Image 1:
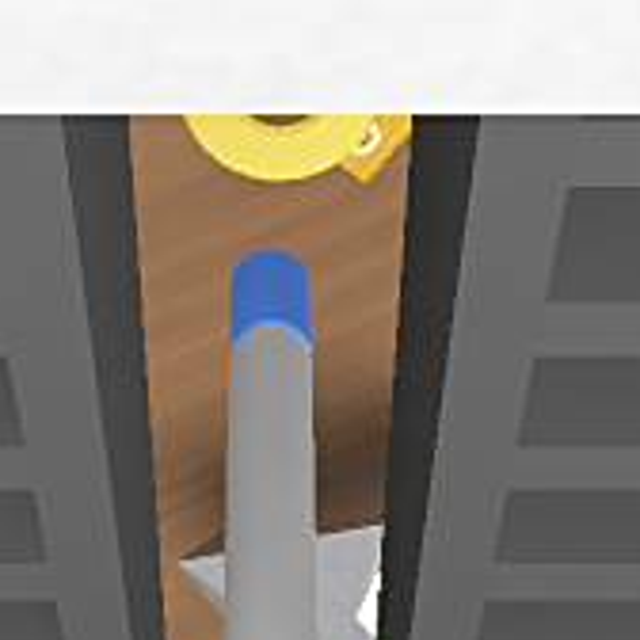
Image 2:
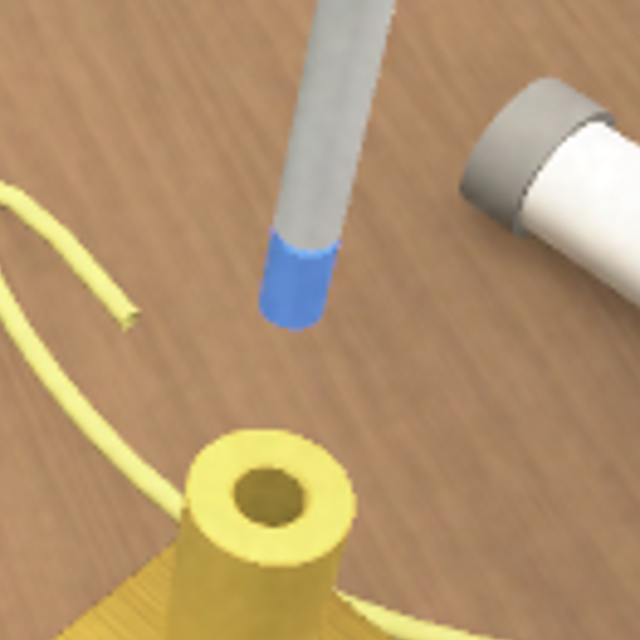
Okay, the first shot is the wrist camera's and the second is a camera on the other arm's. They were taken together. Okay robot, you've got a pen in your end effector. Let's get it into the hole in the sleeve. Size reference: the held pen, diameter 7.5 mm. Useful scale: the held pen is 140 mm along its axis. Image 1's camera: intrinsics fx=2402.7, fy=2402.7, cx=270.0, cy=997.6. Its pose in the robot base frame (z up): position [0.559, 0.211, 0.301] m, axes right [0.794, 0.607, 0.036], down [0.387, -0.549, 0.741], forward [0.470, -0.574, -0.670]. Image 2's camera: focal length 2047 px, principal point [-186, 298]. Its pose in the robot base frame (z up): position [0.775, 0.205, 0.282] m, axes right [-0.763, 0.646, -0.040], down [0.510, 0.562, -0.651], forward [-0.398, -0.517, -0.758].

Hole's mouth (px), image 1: [280, 87]
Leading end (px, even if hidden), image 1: [270, 279]
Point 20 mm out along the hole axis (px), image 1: [288, 187]
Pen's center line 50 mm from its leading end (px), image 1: [270, 612]
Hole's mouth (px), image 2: [270, 493]
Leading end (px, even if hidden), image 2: [289, 310]
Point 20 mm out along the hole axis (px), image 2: [291, 397]
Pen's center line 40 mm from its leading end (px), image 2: [345, 47]
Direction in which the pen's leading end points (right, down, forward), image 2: [0.03, 0.68, 0.74]
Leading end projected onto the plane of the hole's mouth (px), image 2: [254, 476]
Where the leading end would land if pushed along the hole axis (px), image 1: [259, 107]
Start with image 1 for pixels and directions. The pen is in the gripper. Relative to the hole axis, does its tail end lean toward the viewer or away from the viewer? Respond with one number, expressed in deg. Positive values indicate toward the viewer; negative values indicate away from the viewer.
0
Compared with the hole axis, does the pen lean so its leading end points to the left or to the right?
Right
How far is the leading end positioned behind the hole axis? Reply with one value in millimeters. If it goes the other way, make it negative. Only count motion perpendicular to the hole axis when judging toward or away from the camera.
2
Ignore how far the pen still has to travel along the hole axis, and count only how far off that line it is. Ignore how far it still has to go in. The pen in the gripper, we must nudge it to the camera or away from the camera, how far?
To the camera, 2 mm.
